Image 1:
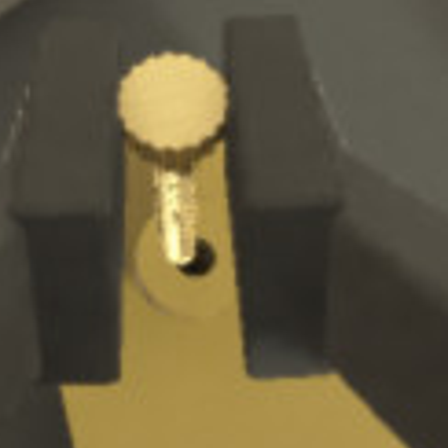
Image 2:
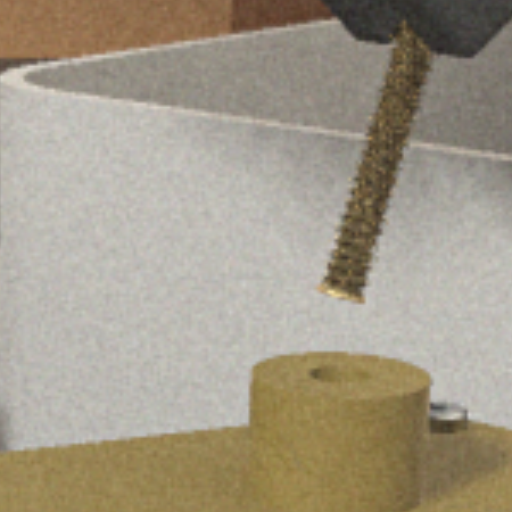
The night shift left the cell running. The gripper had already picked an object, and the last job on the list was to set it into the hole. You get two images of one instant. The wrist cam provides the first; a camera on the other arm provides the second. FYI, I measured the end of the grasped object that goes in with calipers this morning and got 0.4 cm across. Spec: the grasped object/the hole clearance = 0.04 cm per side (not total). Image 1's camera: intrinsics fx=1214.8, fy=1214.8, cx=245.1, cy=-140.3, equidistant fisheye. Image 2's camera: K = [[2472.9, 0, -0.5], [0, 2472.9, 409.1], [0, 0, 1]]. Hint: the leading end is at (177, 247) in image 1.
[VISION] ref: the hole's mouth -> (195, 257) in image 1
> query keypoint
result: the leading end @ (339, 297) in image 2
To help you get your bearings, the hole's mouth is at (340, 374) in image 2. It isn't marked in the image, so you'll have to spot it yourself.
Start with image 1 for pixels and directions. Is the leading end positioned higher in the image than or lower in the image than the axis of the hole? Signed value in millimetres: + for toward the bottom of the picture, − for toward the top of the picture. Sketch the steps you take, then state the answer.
Leading end at (177, 247), hole at (195, 257)
Gap along the axis ≈ 5.3 mm
Pushed straight in, it lands at (174, 253)
Its miss has a component of 3.3 px toward the top of the picture
Scale that way ≈ 8.67 px/mm
Offset = 3.3 / 8.67 = 0.4 mm
Answer: -0.4

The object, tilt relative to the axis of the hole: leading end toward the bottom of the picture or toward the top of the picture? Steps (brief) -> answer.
Leading end at (177, 247)
30 mm back along its center line: (172, 113)
If it were straight, that would be at (202, 204)
The difference has a component of 93.2 px toward the top of the picture
At about 11.28 px/mm, that's 93.2 / 11.28 = 8.3 mm
Its rear end leans asin(8.3 / 30) = 16° that way, so its leading end points toward the bottom of the picture
Answer: Down

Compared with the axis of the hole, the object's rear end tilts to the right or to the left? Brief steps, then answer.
Leading end at (177, 247)
30 mm back along its center line: (172, 113)
If it were straight, that would be at (202, 204)
The difference has a component of 29.5 px to the left
At about 11.59 px/mm, that's 29.5 / 11.59 = 2.5 mm
Its rear end leans asin(2.5 / 30) = 5° that way, so its leading end points to the right
Answer: Left
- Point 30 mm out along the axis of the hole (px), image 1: (223, 218)
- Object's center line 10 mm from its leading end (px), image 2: (378, 167)
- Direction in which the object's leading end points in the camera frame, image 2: [-0.27, 0.95, 0.14]
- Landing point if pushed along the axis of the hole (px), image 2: (336, 365)
